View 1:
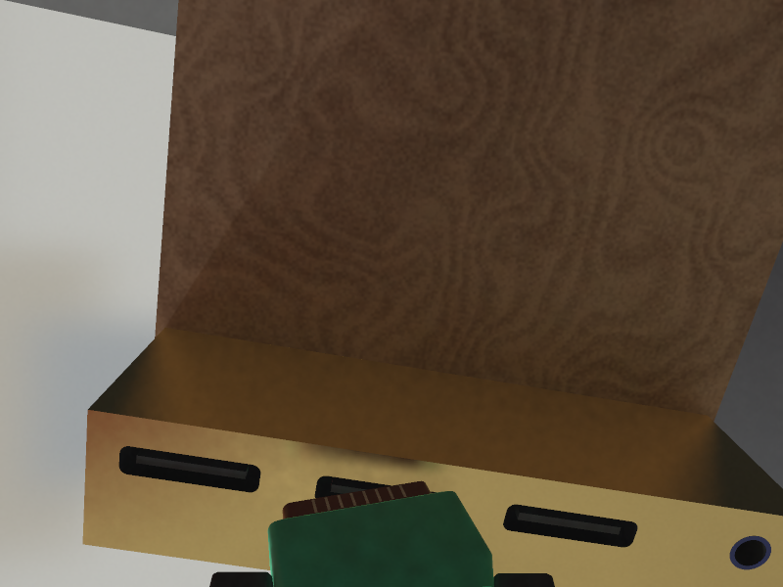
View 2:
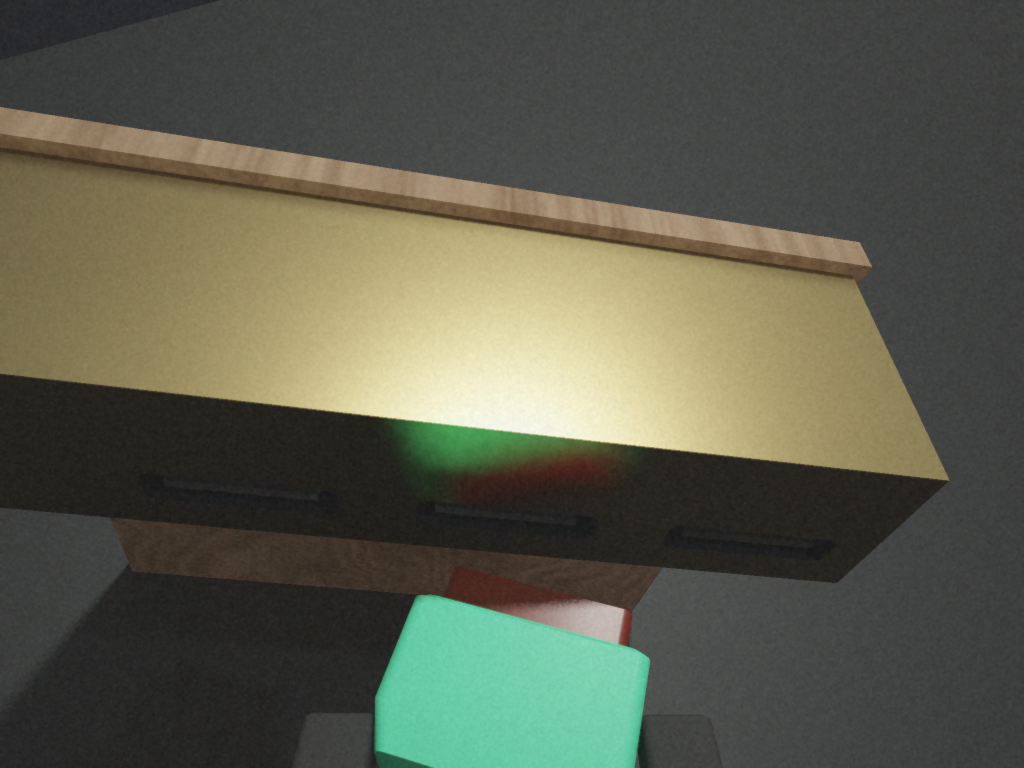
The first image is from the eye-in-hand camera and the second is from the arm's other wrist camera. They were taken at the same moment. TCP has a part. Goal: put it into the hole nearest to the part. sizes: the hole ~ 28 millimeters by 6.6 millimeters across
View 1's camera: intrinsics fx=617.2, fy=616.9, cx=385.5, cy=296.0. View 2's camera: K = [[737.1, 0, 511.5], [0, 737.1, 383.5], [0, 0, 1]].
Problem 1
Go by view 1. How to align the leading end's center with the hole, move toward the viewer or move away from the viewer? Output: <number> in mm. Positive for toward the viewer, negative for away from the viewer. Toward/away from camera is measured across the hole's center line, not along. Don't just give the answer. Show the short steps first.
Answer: View 1: leading end at (356, 503), hole at (383, 498)
View 2: leading end at (540, 596), hole at (506, 520)
Let g be the gap along the axis, d the offset away from view 1's camera, and s the offset to the right in view 1
s ≈ -5.3 mm
In view 1 it looks 0.9 mm out along the axis: 0.59 g + 0.81 d + 0.03 s = 0.9
In view 2 it looks 11.1 mm out along the axis: 0.85 g - 0.52 d - 0.01 s = 11.1
Solving: g = 9.5 mm, d = -5.6 mm
Answer: -5.6
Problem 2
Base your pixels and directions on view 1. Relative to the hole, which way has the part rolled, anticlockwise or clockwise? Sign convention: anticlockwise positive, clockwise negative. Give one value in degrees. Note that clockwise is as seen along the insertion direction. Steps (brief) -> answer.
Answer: Across its leading end, its midline runs from (282, 516) to (425, 491)
Matched to the hole, that would run from (283, 506) to (424, 501)
So it's rolled about 9° anticlockwise
Answer: 9
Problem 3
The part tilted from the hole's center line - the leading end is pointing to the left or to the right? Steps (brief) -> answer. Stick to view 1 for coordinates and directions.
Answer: Leading end at (356, 503)
10 mm back along its center line: (369, 541)
If it were straight, that would be at (354, 540)
The difference has a component of 15.6 px to the right
At about 5.85 px/mm, that's 15.6 / 5.85 = 2.7 mm
Its tail end leans asin(2.7 / 10) = 16° that way, so its leading end points to the left
Answer: Left
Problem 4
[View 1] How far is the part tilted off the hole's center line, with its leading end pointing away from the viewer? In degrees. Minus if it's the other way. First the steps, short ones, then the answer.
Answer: Leading end at (356, 503)
10 mm back along its center line: (369, 541)
If it were straight, that would be at (354, 540)
The difference has a component of 2.3 px away from the viewer
At about 4.86 px/mm, that's 2.3 / 4.86 = 0.5 mm
Its tail end leans asin(0.5 / 10) = 3° that way, so its leading end points toward the viewer
Answer: -3
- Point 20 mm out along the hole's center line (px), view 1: (384, 569)
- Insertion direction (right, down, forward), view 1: [-0.01, -0.31, 0.95]
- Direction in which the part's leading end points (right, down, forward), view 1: [-0.27, -0.35, 0.90]
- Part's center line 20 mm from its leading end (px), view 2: (504, 730)
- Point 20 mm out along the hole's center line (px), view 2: (505, 649)
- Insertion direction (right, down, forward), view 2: [0.00, -0.75, 0.67]
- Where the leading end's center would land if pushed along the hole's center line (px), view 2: (539, 539)
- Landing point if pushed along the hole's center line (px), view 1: (358, 473)
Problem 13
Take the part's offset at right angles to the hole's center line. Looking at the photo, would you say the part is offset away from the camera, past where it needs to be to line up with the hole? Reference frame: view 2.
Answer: Yes
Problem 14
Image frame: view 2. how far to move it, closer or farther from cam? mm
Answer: closer, 5.9 mm
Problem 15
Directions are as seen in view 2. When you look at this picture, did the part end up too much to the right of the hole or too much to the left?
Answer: right
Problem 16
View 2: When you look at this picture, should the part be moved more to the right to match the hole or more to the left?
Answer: left
